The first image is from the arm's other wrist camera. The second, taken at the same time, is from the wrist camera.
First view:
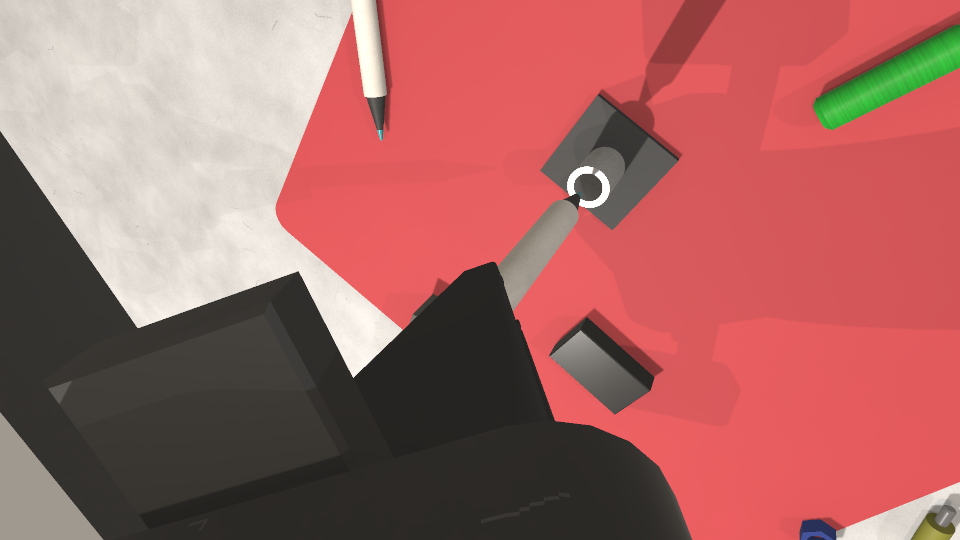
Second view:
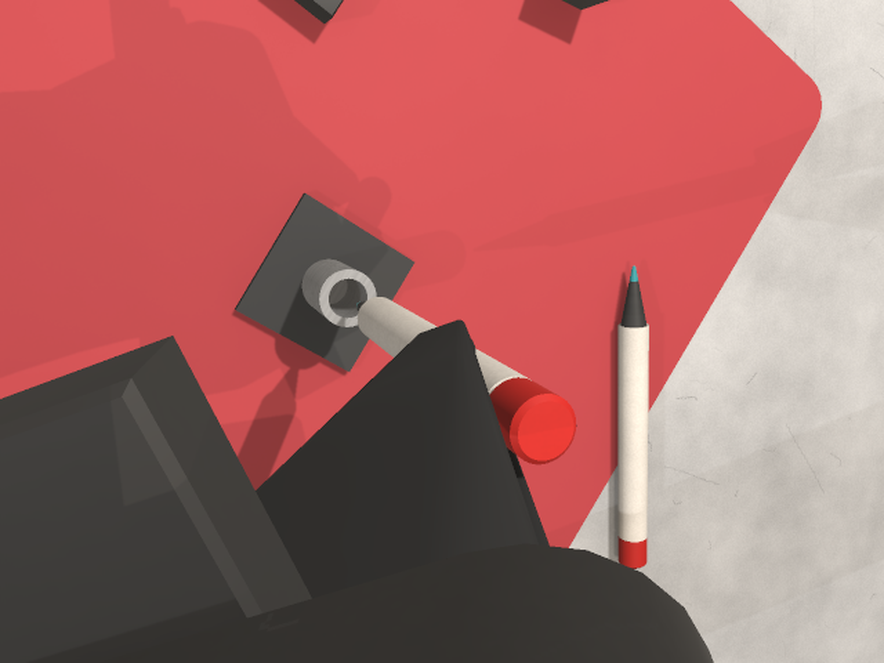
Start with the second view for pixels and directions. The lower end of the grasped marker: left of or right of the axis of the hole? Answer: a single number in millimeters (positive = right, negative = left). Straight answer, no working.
+1.0

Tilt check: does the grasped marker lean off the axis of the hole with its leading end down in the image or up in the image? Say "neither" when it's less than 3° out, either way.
neither
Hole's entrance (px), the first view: (588, 187)
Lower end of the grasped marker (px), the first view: (580, 192)
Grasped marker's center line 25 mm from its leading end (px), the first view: (562, 215)
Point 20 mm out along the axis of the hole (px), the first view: (574, 204)
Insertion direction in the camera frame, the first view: [0.42, -0.45, 0.79]
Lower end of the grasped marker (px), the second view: (357, 304)
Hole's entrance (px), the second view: (348, 298)
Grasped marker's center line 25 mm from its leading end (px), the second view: (378, 318)
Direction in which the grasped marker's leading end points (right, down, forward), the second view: [-0.33, -0.19, 0.92]
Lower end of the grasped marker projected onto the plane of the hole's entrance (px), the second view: (351, 299)
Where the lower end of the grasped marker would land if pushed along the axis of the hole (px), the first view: (586, 185)
